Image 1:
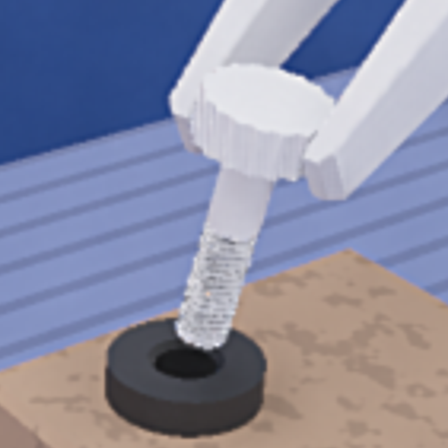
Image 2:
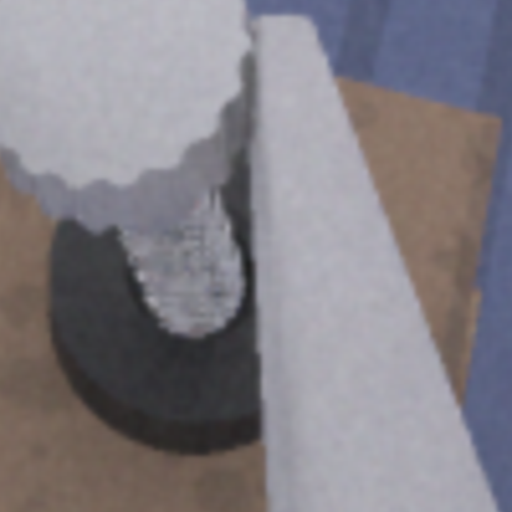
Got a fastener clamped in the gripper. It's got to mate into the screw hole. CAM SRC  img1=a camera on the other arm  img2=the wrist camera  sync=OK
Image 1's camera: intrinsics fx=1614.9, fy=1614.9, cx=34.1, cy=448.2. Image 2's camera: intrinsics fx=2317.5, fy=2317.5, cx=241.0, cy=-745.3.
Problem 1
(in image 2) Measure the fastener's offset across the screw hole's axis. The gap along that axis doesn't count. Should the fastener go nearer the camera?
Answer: No
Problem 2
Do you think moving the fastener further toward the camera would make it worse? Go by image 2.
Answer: Yes
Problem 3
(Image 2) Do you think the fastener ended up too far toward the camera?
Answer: Yes
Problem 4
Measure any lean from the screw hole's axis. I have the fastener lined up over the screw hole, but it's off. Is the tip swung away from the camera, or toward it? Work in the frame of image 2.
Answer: Away from the camera.
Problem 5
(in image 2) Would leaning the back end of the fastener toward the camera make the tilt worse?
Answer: Yes
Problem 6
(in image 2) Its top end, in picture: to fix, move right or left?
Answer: right
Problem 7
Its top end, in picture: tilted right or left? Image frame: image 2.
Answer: left
